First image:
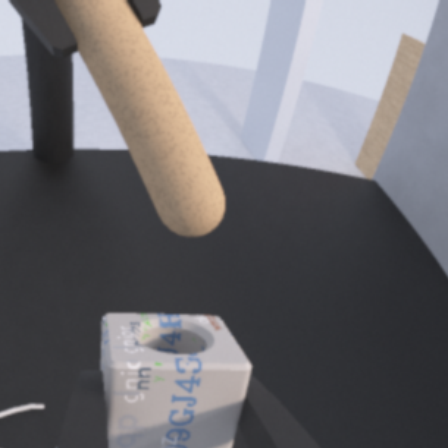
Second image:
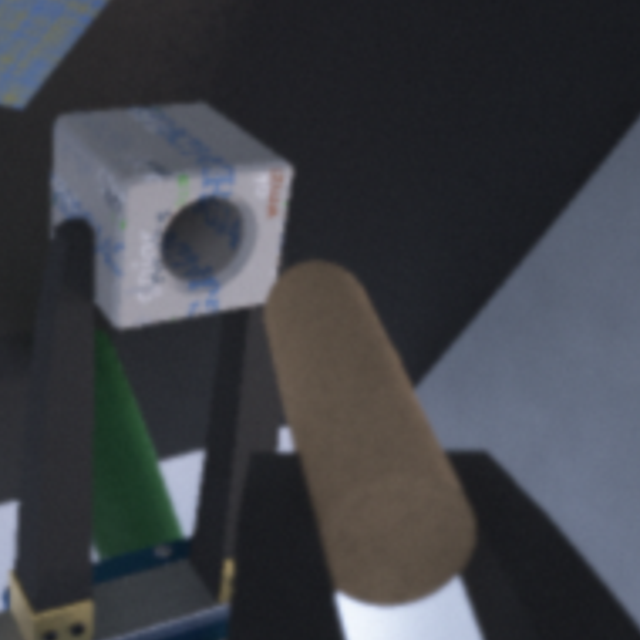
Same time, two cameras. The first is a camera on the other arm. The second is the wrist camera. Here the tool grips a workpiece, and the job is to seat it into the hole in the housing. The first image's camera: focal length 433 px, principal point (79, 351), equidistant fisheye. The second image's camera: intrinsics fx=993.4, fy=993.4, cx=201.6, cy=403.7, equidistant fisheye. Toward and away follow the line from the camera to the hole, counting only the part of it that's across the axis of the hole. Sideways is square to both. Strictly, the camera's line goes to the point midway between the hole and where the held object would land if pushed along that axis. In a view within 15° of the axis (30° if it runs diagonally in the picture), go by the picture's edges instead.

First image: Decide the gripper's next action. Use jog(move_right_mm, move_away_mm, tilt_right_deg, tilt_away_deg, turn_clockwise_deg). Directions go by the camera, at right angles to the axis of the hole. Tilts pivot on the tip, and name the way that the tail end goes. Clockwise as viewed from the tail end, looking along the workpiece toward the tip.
jog(-5.4, -4.3, 28, -3, 0)
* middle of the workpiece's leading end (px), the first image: (203, 233)
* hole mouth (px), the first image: (173, 334)
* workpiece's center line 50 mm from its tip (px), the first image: (127, 70)
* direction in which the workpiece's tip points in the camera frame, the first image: [0.42, 0.87, 0.27]
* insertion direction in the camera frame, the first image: [-0.01, 0.89, 0.46]
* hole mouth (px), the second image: (207, 243)
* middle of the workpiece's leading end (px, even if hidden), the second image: (309, 295)
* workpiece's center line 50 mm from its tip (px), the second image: (353, 417)
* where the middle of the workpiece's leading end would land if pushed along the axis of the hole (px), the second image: (234, 228)
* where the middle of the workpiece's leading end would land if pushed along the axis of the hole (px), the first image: (192, 331)
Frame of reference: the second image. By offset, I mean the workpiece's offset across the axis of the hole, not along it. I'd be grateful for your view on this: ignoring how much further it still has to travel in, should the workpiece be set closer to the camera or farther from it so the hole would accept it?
closer
